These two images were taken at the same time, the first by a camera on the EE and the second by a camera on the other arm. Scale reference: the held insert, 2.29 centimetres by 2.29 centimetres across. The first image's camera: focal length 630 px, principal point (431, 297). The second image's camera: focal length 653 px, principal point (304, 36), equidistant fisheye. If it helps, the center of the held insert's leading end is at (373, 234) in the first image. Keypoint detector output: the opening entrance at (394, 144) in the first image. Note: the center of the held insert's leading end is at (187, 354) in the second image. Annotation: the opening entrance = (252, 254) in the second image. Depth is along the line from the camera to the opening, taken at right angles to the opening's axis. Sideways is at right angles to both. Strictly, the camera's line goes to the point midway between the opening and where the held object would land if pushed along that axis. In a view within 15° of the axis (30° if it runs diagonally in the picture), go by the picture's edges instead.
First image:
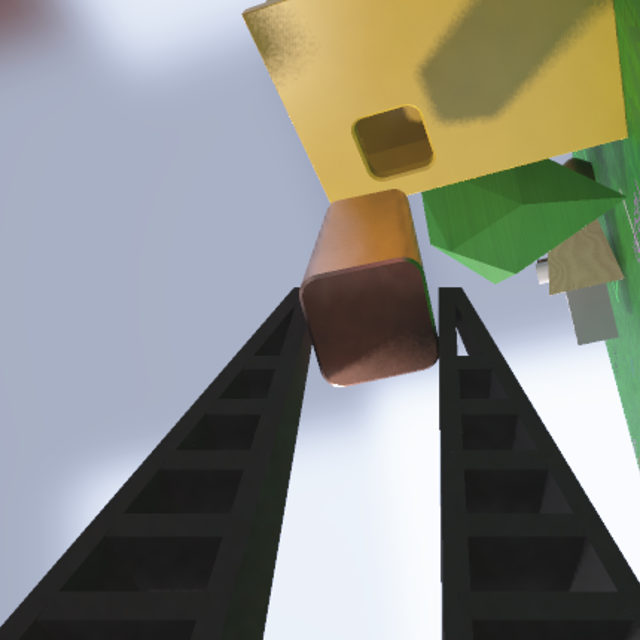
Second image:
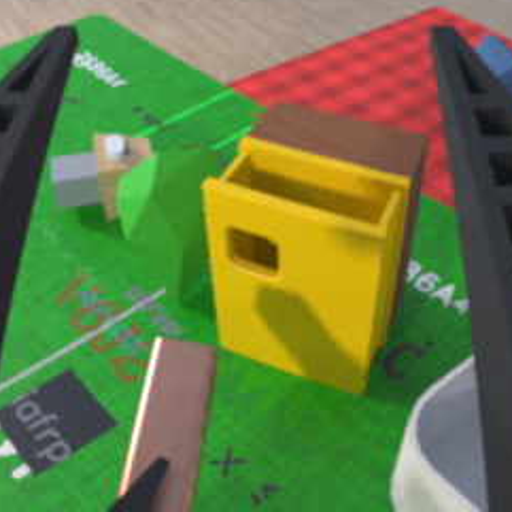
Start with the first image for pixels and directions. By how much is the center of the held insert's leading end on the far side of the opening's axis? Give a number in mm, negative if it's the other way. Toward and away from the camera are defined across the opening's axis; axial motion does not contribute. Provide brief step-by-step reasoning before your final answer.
The first image: tip at (373, 234), opening at (394, 144)
The second image: tip at (187, 354), opening at (252, 254)
Let g be the gap along the axis, d the offset away from the first image's camera, and s the offset to the right in the first image
s ≈ -3.3 mm
In the first image it looks 24.9 mm out along the axis: 0.45 g + 0.89 d + 0.01 s = 24.9
In the second image it looks 44.1 mm out along the axis: 0.79 g + 0.61 s = 44.1
Solving: g = 58.4 mm, d = -1.5 mm
=> -1.5
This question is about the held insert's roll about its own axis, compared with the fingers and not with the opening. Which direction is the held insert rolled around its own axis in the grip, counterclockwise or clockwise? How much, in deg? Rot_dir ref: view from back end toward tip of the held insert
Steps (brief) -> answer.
Across its tip, its midline runs from (335, 242) to (411, 226)
Square in the fingers, that would run from (334, 235) to (412, 233)
So it's rolled about 11° counterclockwise
=> 11° counterclockwise
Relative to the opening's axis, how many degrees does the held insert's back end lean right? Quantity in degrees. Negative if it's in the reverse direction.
2
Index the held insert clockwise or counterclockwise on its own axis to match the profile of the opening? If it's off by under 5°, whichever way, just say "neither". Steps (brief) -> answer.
Across its tip, its midline runs from (335, 242) to (411, 226)
Matched to the opening, that would run from (337, 246) to (410, 222)
So it's rolled about 7° clockwise
=> counterclockwise
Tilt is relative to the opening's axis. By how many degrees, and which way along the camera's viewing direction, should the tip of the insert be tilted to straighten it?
20° toward the camera
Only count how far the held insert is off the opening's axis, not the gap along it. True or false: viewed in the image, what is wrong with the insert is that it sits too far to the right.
False
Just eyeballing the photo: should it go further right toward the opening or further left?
It should go further right.
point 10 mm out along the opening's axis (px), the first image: (392, 158)
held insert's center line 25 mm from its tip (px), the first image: (373, 260)
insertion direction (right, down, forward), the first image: [0.00, -0.65, 0.76]
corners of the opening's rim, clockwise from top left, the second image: (225, 225), (277, 242), (278, 281), (228, 264)
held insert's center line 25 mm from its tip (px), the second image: (174, 416)
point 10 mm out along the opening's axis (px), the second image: (241, 269)
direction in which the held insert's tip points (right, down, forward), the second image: [0.09, -0.59, 0.80]
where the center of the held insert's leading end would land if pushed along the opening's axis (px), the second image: (258, 252)
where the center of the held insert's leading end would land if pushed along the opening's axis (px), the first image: (385, 139)
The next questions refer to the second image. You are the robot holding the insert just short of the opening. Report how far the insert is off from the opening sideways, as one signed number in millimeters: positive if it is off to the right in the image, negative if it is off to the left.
+1.7 mm
